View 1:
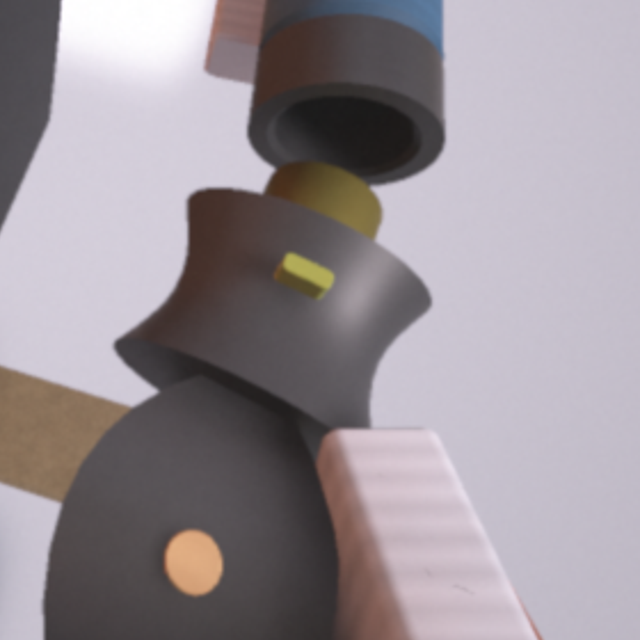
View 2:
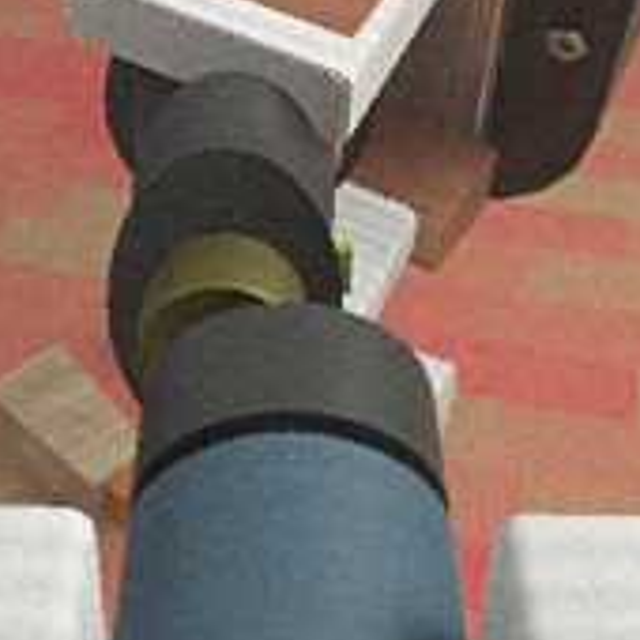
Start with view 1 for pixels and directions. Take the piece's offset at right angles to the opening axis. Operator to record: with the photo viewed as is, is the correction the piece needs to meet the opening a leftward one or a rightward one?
Rightward
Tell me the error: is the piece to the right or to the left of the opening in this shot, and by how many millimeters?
To the left, 1.1 millimeters
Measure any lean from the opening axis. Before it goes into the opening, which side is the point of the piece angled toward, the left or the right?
It's angled toward the right.
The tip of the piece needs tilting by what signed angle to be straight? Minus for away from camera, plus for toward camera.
+4°
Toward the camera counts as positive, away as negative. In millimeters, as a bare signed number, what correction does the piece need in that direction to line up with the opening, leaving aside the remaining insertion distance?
4.0
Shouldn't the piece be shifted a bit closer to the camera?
Yes
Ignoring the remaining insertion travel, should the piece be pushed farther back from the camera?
No.
